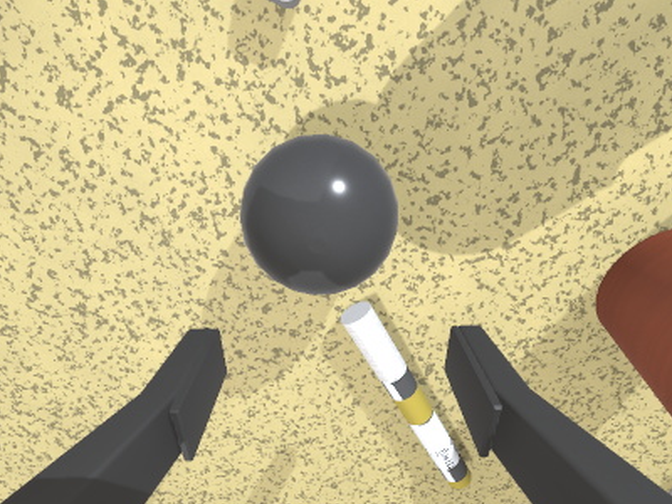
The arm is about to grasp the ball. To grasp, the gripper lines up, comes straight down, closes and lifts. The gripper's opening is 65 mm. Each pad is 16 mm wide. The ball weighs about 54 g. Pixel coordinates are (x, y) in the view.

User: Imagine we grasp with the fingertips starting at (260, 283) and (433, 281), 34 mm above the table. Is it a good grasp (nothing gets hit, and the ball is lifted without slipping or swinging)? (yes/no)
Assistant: no
